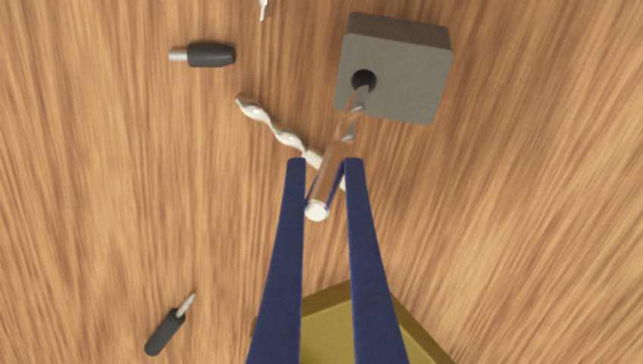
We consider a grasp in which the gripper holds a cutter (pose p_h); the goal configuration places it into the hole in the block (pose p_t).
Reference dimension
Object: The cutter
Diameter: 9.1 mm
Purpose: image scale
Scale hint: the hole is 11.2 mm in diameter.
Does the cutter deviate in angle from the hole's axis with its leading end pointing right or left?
Right
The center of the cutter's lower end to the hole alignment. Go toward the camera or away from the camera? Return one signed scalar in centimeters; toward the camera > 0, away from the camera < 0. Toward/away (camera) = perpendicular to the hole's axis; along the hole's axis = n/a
0.41
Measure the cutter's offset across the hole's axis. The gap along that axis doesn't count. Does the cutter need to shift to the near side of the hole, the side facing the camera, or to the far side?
near
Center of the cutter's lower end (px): [362, 92]
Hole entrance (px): [363, 81]
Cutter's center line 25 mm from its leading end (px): [350, 121]
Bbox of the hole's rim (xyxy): [351, 69, 376, 92]
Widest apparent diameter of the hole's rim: 26 px
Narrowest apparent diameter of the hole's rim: 23 px
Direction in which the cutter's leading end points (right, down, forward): [0.24, -0.60, 0.77]
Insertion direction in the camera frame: [0.12, -0.61, 0.78]
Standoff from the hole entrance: 0.26 cm
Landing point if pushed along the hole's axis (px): [362, 89]
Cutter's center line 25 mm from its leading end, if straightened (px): [358, 122]
